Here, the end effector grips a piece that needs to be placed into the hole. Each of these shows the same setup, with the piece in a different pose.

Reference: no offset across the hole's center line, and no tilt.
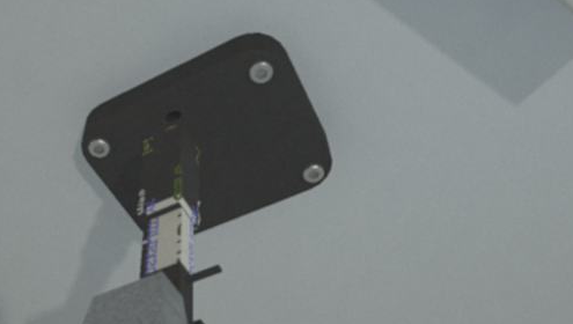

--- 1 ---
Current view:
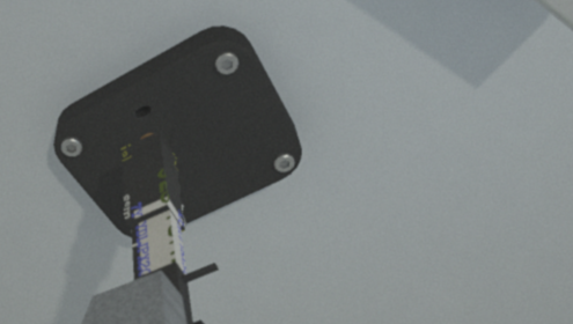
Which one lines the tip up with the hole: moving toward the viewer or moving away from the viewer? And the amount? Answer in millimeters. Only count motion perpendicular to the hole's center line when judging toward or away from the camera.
toward, 1.8 mm
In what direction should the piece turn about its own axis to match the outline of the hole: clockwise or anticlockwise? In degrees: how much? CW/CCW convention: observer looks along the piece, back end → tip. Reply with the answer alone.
anticlockwise, 4°
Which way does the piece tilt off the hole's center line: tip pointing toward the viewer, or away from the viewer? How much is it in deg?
0°
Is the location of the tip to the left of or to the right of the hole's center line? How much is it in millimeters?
right, 1.1 mm
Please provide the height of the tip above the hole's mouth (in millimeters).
7.8 mm

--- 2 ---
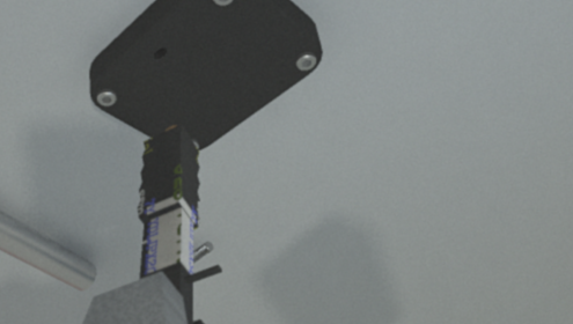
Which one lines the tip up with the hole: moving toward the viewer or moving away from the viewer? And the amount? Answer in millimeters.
away, 2.3 mm
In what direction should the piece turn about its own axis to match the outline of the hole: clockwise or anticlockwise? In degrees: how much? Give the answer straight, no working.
anticlockwise, 18°
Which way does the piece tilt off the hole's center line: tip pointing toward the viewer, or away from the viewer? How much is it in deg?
away, 15°
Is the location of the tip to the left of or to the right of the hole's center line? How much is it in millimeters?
right, 1.2 mm
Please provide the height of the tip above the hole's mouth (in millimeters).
26.3 mm

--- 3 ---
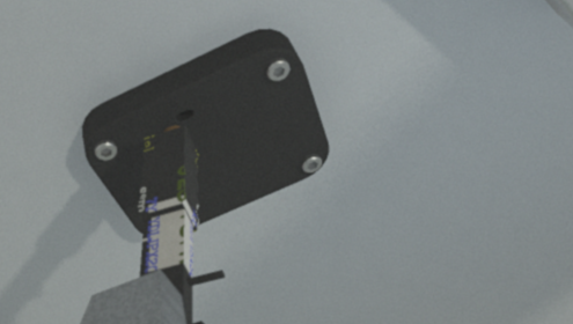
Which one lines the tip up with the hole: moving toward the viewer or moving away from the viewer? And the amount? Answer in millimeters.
toward, 1.3 mm
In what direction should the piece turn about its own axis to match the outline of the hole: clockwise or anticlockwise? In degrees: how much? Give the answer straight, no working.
anticlockwise, 2°
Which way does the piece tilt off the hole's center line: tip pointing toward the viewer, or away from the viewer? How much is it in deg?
away, 7°
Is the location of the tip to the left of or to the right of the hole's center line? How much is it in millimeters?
left, 3.5 mm
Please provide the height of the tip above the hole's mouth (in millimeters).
1.6 mm

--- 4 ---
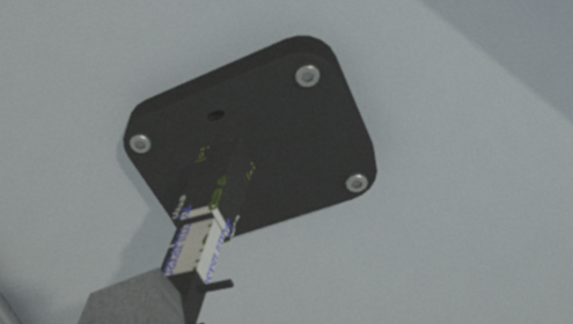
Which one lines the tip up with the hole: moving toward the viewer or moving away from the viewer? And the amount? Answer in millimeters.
toward, 2.5 mm
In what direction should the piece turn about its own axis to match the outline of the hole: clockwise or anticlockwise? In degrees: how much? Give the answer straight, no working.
anticlockwise, 1°
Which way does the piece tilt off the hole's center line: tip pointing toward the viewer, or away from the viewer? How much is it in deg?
0°
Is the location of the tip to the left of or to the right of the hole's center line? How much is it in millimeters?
right, 4.6 mm
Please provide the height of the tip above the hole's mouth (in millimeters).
5.6 mm

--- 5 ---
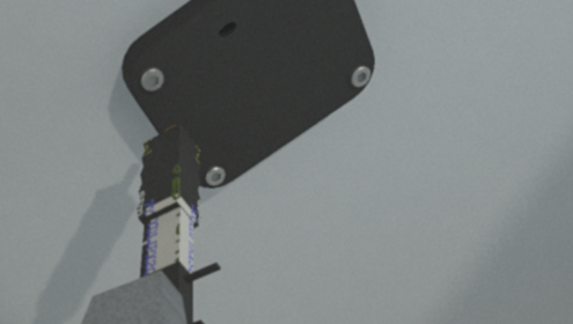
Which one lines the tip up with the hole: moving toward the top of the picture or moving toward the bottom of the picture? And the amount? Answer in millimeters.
up, 19.3 mm
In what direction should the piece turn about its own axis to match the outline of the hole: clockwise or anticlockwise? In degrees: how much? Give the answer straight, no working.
clockwise, 3°
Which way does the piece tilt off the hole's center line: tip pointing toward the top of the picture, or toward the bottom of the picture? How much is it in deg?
up, 7°
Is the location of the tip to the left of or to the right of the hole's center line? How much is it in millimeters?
left, 13.5 mm
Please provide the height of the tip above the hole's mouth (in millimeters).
3.9 mm

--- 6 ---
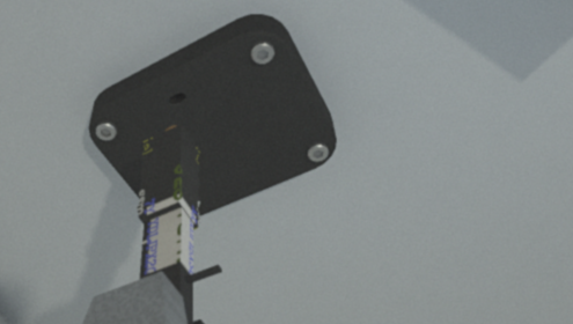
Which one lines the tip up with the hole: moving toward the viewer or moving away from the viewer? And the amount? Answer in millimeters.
toward, 1.2 mm
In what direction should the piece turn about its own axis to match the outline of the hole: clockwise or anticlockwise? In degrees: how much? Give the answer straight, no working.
anticlockwise, 2°
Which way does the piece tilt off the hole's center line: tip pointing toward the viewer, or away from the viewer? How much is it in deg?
away, 2°
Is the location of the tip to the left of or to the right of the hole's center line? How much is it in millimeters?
left, 0.6 mm
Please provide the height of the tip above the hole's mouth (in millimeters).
10.4 mm

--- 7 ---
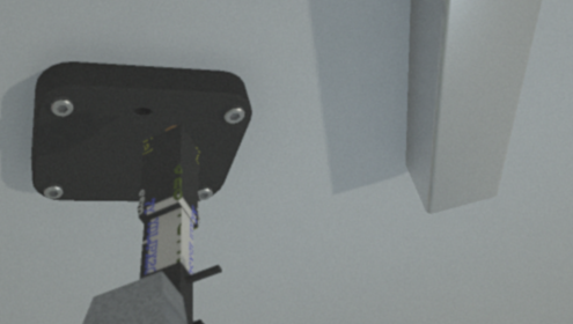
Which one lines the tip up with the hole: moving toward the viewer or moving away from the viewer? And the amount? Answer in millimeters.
away, 4.6 mm
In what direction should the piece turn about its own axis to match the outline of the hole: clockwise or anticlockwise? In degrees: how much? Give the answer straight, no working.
clockwise, 40°
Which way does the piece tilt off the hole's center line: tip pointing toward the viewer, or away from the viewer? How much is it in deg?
away, 14°
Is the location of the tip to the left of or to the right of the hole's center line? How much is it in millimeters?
right, 5.8 mm
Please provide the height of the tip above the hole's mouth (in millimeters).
11.4 mm
